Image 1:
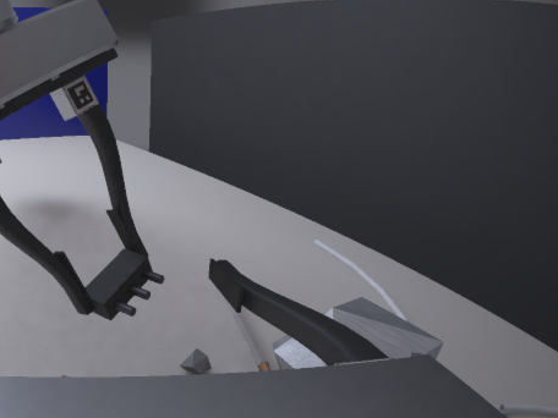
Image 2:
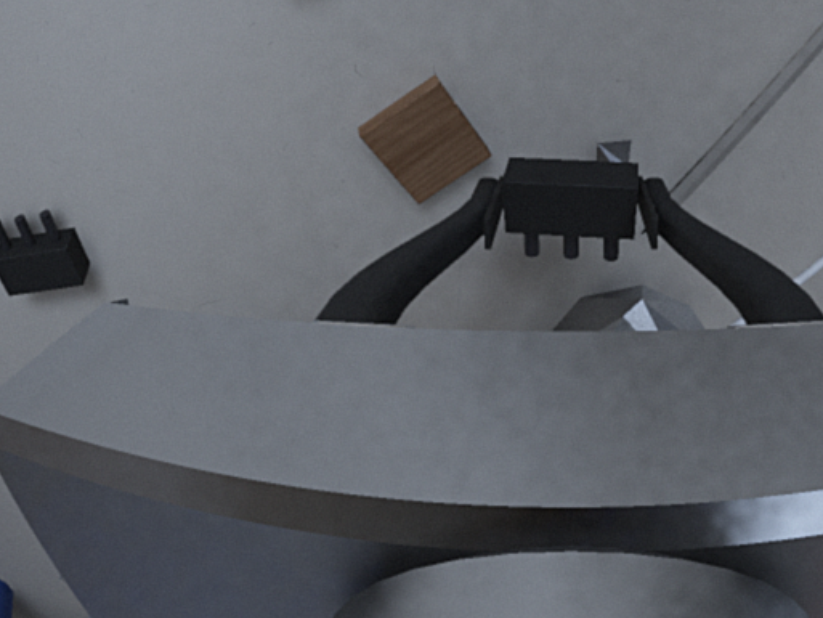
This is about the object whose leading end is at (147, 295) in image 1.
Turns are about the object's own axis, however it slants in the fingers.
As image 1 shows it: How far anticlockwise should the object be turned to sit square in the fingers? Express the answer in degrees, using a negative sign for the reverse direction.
-5

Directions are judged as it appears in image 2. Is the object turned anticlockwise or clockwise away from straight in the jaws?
Clockwise

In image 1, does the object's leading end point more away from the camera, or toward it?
Toward
